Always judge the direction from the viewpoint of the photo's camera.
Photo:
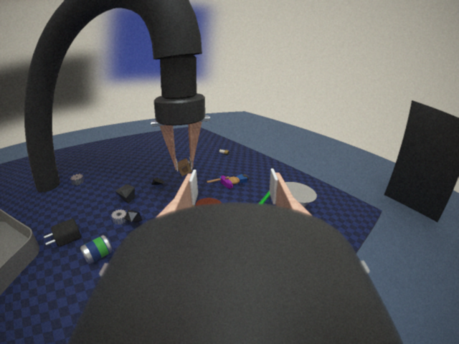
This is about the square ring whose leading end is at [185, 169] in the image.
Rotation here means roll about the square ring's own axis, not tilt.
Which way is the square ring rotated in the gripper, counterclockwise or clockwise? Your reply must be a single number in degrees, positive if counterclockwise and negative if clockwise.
19.8
